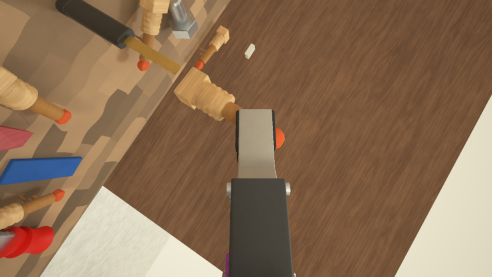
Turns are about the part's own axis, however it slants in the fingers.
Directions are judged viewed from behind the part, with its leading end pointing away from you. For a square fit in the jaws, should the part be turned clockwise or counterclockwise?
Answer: clockwise
